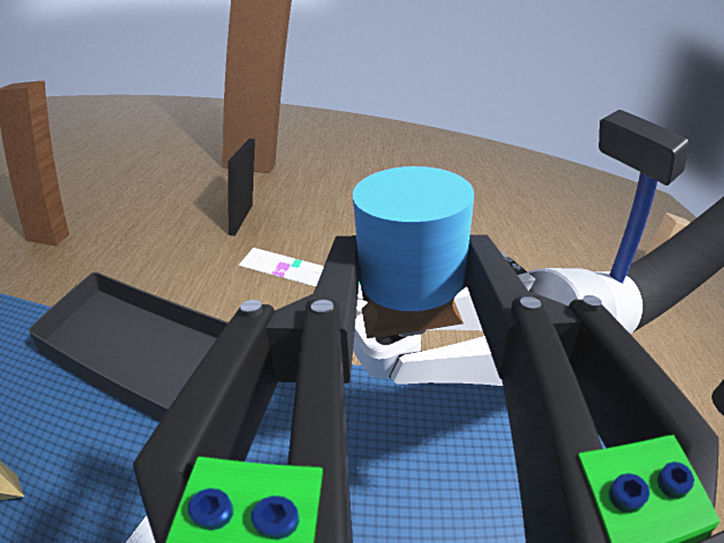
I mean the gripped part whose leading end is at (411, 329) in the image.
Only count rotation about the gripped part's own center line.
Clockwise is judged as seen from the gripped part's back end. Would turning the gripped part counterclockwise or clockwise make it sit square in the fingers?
Clockwise
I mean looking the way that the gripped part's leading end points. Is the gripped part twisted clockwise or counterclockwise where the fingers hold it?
Counterclockwise
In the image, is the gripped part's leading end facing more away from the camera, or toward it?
Away
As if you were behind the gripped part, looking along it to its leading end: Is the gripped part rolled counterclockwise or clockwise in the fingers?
Counterclockwise
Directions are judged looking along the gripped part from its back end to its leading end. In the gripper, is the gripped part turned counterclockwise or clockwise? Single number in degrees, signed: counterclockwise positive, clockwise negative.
9
